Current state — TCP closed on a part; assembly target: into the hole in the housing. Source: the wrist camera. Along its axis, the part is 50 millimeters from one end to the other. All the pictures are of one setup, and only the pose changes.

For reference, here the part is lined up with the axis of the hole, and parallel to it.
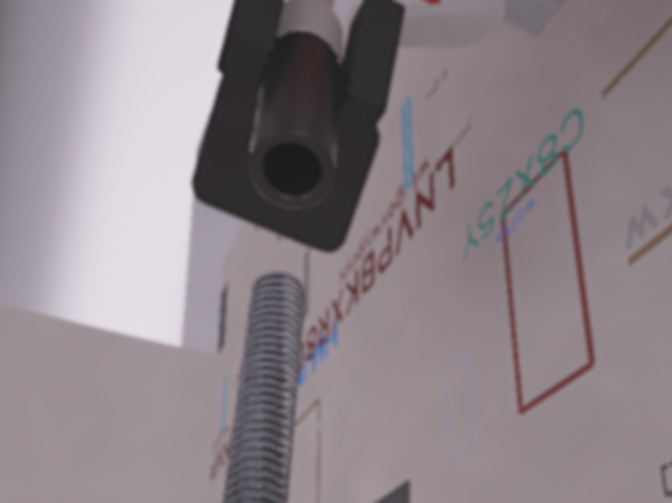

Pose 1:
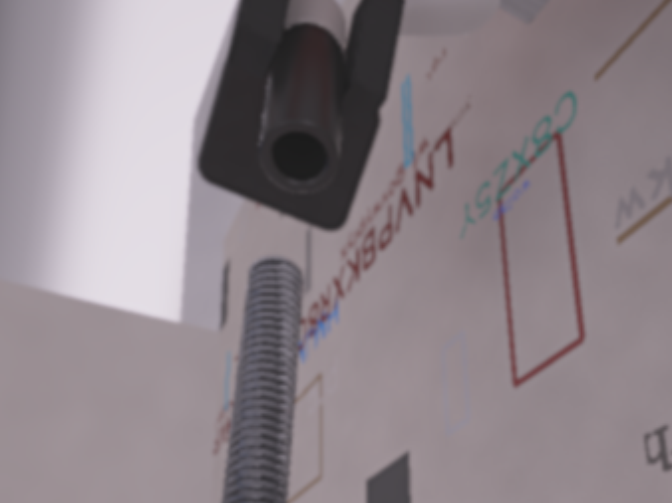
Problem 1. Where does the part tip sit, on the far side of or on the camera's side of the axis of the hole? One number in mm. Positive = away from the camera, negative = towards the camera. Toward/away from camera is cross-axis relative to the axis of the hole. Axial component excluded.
-8.0
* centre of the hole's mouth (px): (299, 159)
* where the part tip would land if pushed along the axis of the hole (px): (293, 114)

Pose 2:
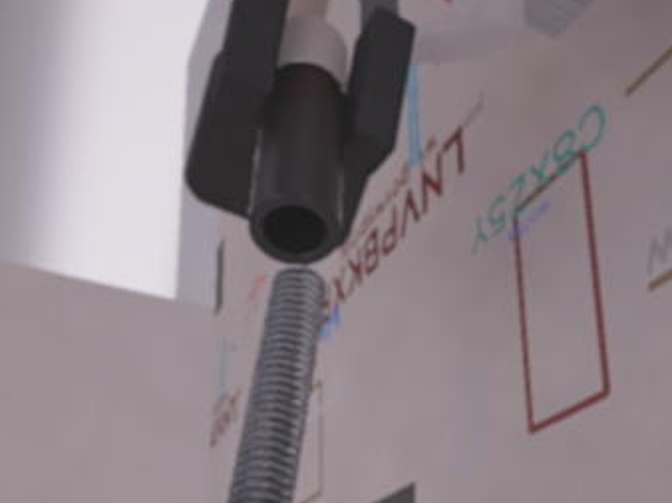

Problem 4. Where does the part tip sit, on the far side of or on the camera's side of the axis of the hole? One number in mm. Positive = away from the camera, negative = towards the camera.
-2.2
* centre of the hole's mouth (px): (294, 233)
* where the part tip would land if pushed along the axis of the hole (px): (304, 222)

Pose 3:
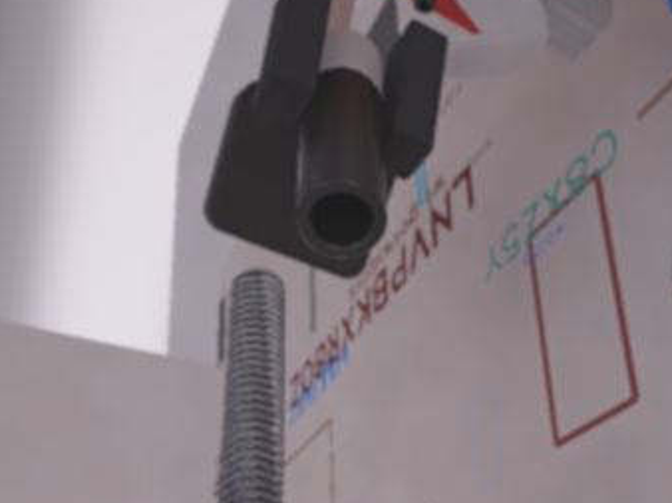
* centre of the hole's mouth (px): (341, 222)
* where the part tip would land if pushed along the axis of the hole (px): (264, 221)

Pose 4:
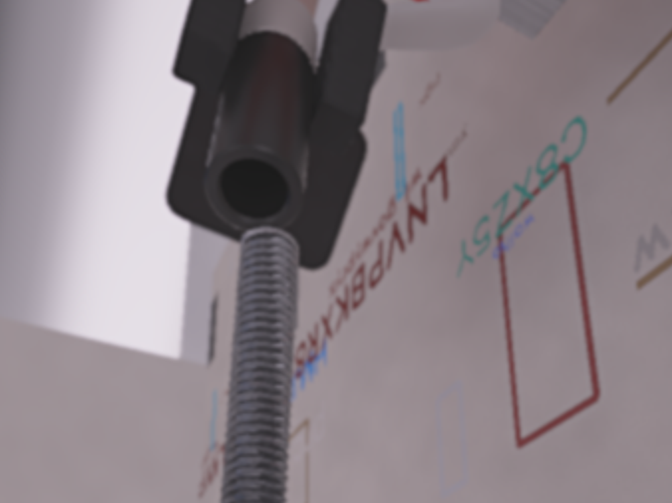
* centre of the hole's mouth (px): (254, 192)
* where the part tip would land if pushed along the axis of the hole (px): (276, 193)

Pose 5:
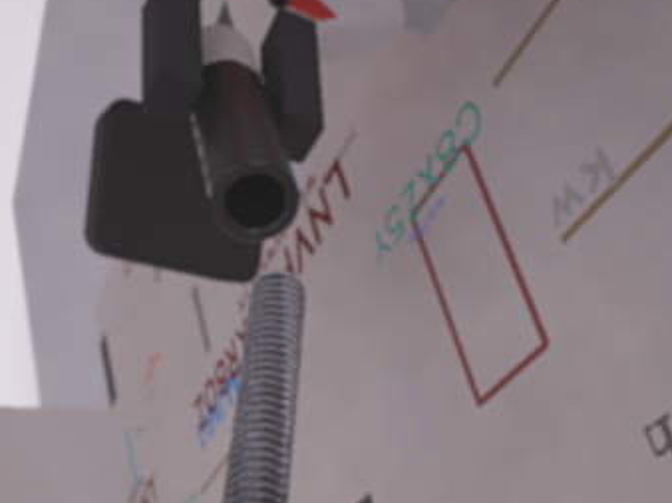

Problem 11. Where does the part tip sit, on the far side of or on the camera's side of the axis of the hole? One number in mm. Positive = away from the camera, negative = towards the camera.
0.6
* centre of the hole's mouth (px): (256, 204)
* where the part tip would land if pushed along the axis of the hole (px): (256, 207)

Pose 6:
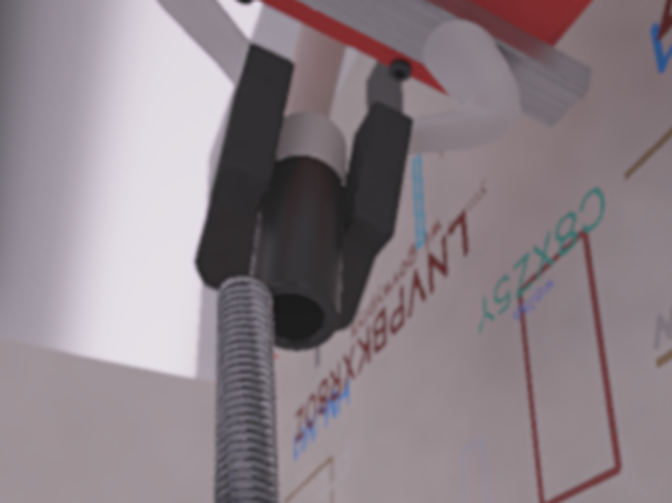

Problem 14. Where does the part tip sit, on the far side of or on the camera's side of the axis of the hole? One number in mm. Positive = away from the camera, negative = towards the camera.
-3.4
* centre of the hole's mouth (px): (292, 319)
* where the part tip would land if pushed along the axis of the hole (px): (245, 295)

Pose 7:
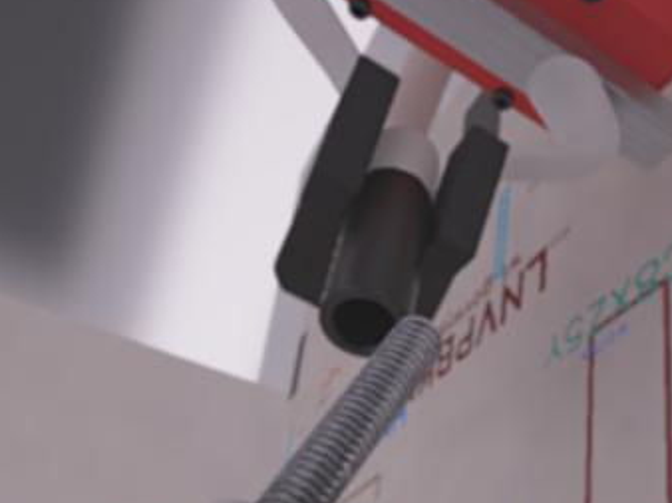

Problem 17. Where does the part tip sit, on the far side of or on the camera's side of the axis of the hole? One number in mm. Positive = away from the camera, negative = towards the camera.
-3.0
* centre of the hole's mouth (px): (363, 325)
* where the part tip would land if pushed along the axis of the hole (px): (423, 322)
